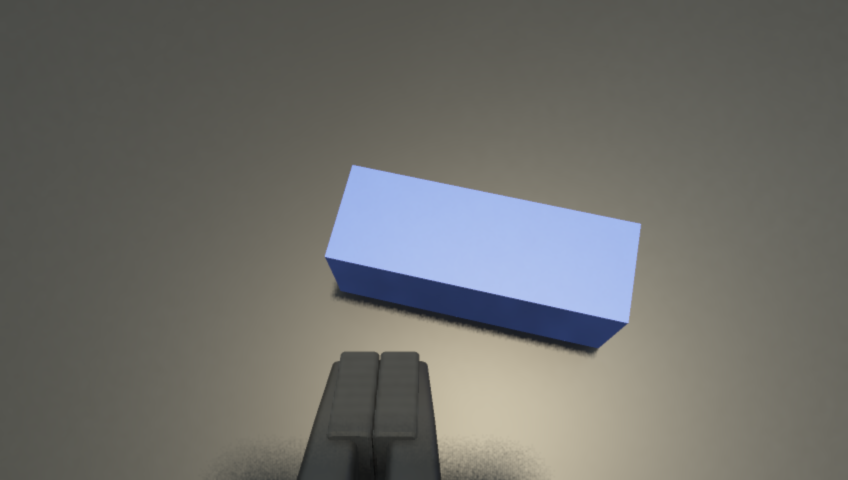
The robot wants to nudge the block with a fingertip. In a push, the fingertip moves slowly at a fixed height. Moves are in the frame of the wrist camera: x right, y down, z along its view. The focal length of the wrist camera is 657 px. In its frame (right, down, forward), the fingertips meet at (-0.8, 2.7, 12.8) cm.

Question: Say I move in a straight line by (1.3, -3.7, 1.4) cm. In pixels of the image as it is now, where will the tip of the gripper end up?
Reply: (446, 191)

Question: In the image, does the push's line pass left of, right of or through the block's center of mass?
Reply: Left of it

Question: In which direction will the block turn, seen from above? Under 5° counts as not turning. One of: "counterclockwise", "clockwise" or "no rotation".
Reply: clockwise
